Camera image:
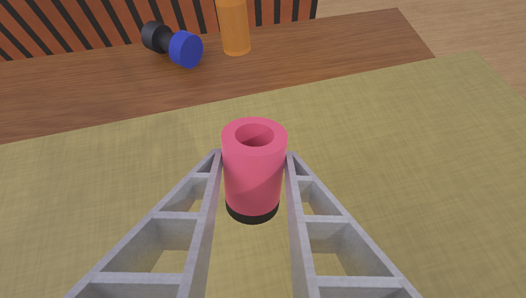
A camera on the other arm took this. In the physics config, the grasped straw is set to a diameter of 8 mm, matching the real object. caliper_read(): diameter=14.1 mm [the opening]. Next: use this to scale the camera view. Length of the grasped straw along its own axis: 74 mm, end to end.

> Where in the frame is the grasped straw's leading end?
[237, 49]

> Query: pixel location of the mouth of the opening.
[254, 134]

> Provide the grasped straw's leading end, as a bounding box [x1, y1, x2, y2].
[224, 43, 250, 56]

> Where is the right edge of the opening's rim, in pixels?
[274, 134]

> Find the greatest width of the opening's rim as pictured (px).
40

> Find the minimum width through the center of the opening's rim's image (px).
23

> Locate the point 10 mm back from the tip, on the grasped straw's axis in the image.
[232, 13]

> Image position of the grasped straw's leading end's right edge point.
[250, 48]

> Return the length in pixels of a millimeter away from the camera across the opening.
1.7

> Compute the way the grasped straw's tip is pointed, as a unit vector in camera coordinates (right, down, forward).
[0.06, 0.67, 0.74]

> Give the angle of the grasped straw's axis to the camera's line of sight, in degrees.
64

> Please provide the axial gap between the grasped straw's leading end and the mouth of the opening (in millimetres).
28

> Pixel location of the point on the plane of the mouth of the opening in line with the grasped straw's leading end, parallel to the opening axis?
[238, 128]

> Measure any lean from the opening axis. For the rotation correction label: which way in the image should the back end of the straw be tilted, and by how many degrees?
Right, 7°

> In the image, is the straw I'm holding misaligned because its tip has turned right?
Yes

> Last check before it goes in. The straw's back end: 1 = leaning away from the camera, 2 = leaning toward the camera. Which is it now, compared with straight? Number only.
2

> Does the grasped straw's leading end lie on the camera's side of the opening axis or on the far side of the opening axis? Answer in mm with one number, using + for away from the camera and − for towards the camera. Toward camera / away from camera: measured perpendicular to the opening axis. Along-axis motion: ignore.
4
